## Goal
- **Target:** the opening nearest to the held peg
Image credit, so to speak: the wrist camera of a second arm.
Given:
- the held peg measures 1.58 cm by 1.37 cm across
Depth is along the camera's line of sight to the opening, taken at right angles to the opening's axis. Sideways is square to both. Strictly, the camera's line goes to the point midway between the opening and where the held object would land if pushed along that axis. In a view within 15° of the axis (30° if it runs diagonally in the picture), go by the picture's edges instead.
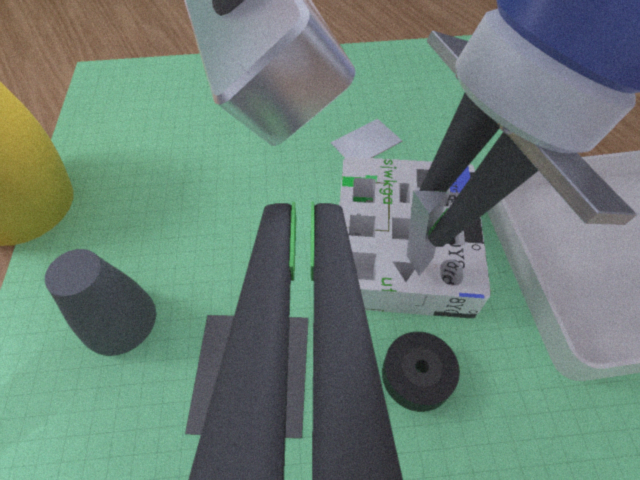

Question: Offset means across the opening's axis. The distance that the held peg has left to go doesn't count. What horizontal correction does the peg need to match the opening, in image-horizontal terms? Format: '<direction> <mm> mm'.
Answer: left 6.8 mm

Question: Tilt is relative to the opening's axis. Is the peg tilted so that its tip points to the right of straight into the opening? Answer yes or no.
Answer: yes

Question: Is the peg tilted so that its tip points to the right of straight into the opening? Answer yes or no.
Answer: yes

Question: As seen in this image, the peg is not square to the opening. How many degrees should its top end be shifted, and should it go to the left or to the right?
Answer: 5.2 degrees, to the right
